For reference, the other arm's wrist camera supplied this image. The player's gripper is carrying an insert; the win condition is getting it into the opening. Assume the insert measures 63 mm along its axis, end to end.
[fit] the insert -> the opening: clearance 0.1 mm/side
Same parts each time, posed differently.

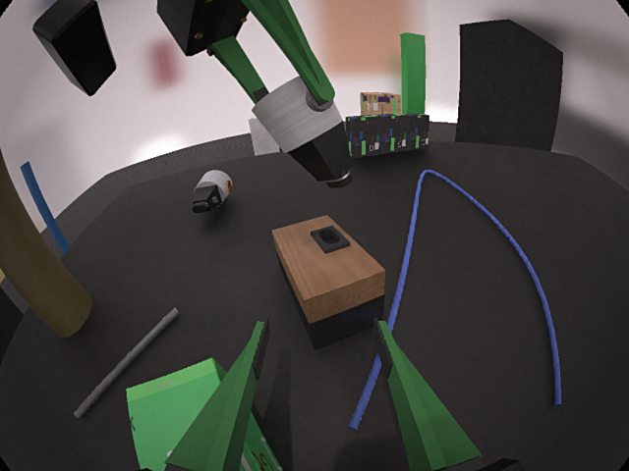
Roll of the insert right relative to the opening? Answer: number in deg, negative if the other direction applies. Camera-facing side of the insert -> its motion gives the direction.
16.8
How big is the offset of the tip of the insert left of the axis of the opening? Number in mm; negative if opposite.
-10.2
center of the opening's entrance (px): (329, 236)
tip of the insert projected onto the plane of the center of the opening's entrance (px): (344, 227)

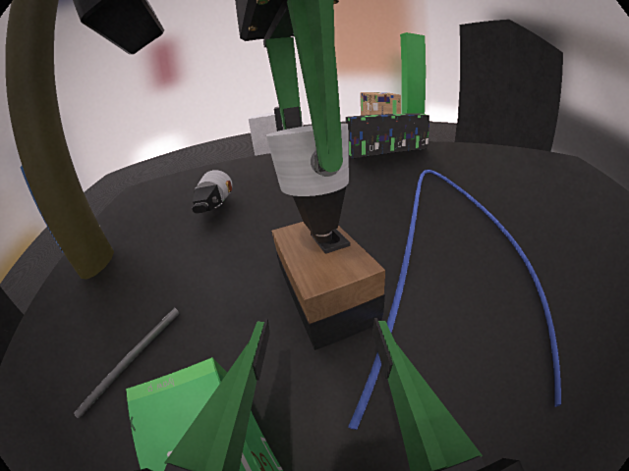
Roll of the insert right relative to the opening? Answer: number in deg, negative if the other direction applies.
0.0
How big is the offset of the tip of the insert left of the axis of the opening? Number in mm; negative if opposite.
4.5
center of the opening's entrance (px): (329, 236)
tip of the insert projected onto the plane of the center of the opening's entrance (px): (321, 238)

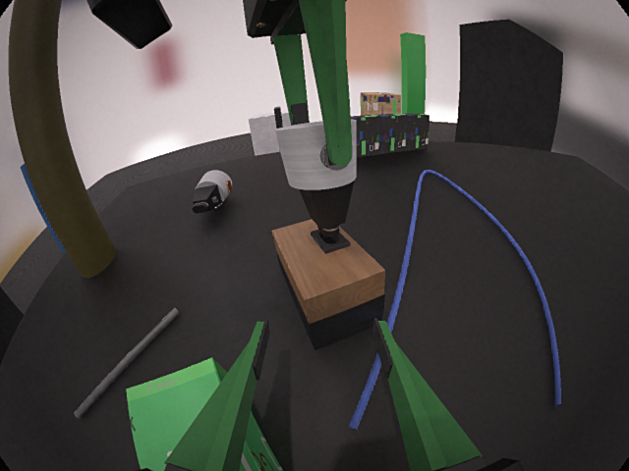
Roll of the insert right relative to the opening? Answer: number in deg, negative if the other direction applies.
0.0
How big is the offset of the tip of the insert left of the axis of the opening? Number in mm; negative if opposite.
0.0
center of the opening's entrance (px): (329, 236)
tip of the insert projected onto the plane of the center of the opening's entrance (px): (329, 236)

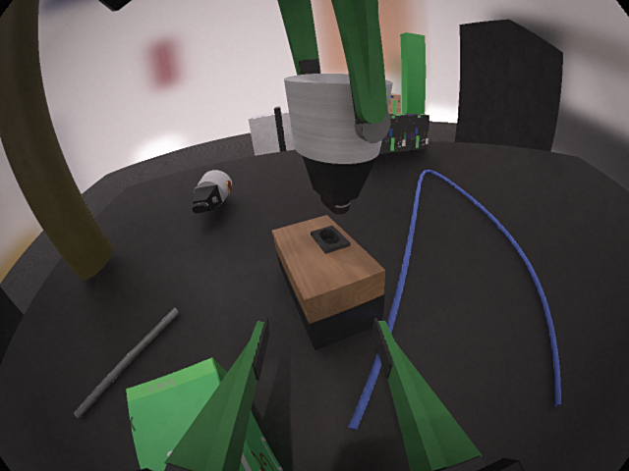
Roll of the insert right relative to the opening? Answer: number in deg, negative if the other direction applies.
9.2
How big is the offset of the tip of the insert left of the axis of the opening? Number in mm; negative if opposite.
-4.9
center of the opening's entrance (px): (329, 236)
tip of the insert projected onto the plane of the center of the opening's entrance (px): (338, 246)

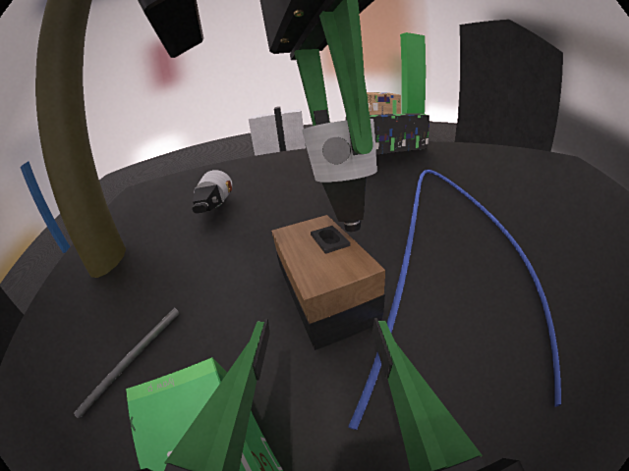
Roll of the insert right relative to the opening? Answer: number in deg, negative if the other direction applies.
-31.8
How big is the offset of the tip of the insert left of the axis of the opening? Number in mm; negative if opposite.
-15.5
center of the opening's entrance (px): (329, 236)
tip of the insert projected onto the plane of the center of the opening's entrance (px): (353, 229)

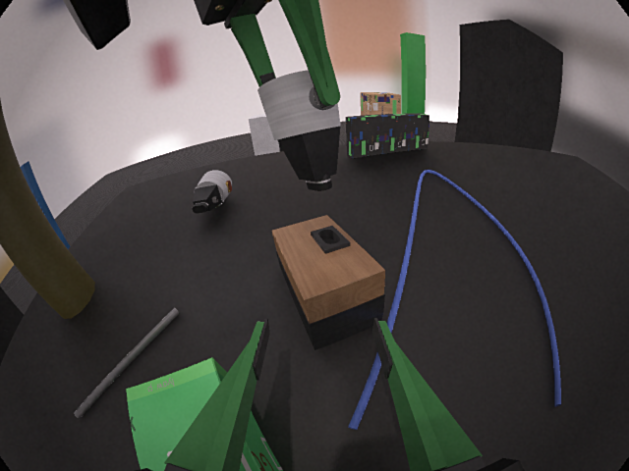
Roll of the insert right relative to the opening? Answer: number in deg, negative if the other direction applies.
13.6
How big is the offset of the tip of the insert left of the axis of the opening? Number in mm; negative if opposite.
2.0
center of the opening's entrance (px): (329, 236)
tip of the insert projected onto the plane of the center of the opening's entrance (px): (325, 231)

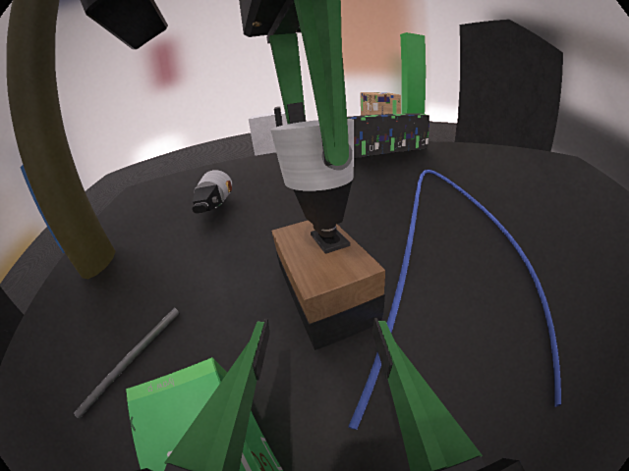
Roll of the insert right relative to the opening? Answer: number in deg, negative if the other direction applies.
7.1
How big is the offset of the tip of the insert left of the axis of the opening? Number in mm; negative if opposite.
2.2
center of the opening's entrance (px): (329, 236)
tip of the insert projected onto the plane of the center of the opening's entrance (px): (325, 237)

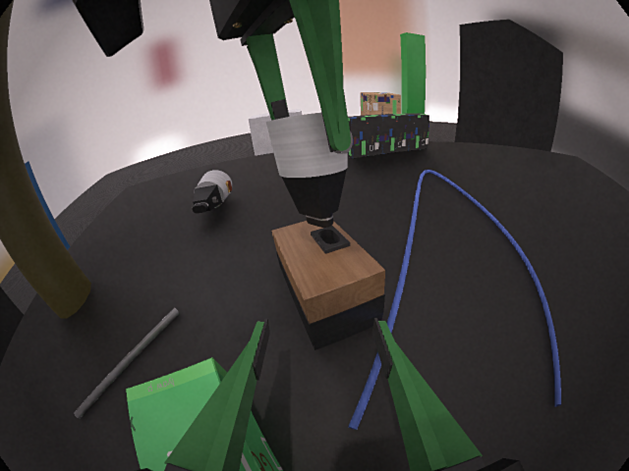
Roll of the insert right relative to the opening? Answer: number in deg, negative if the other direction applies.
26.3
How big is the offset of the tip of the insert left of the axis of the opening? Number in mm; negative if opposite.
4.5
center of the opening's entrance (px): (329, 236)
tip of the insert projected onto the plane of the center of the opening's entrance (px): (321, 235)
